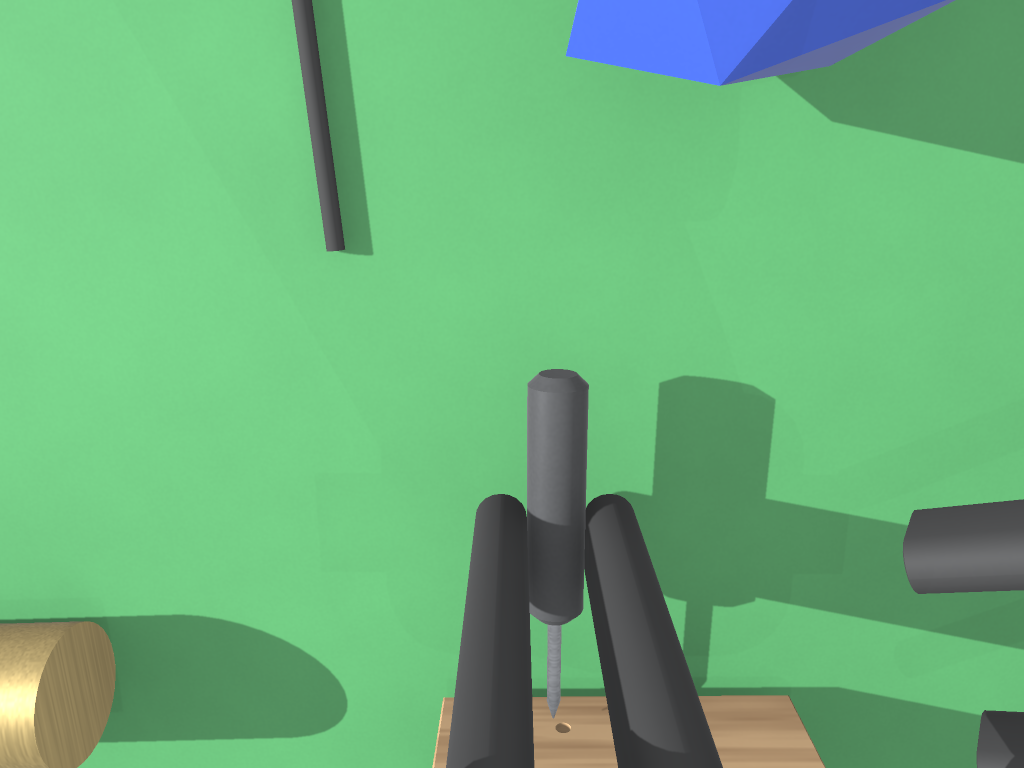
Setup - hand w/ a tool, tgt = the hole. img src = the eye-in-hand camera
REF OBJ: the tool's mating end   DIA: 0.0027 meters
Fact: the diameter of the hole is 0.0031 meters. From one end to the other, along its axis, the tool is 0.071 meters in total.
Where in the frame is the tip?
(553, 717)
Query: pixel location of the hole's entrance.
(563, 727)
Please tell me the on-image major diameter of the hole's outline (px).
16
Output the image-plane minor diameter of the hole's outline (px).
10
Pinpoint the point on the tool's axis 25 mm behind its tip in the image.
(554, 605)
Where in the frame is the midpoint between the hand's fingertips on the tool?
(554, 536)
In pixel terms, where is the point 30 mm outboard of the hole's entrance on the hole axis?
(563, 593)
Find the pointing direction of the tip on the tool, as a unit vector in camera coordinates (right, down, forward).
[0.00, 0.96, 0.26]
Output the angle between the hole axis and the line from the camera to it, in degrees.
52
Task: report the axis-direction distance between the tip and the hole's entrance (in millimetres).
2
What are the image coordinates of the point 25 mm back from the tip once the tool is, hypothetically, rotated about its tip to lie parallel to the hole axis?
(552, 605)
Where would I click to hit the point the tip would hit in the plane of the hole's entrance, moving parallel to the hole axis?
(553, 728)
